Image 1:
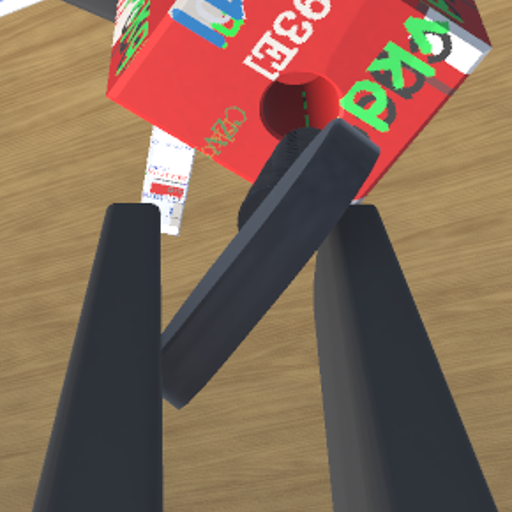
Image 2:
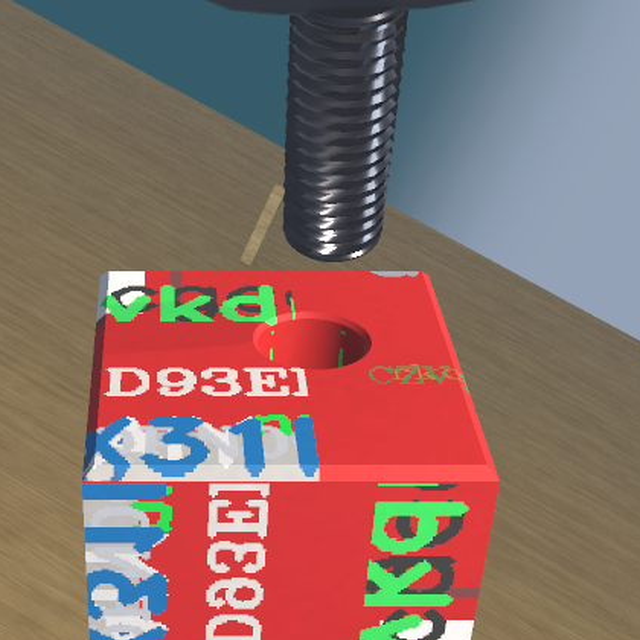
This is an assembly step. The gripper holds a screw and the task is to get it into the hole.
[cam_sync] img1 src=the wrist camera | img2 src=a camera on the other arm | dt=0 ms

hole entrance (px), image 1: (301, 108)
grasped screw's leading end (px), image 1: (310, 160)
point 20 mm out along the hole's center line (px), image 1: (316, 235)
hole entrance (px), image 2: (311, 339)
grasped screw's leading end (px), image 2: (332, 230)
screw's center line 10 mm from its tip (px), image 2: (343, 84)
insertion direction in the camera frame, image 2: [0.00, 0.79, 0.61]
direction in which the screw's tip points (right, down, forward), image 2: [0.04, 0.57, 0.82]
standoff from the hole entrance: 6.7 mm
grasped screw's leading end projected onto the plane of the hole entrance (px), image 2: (324, 331)
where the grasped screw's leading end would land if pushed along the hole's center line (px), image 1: (305, 121)
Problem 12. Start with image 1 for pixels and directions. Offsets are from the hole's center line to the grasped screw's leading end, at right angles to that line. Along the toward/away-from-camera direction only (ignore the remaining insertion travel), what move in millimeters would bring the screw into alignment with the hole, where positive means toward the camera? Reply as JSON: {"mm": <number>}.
{"mm": 1.3}
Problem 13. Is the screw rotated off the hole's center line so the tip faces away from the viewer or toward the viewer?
away
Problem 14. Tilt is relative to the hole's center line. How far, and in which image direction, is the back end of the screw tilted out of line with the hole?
11° to the left
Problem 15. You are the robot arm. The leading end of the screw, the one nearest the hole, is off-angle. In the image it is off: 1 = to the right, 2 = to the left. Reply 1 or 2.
1
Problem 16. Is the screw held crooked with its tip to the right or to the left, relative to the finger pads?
right
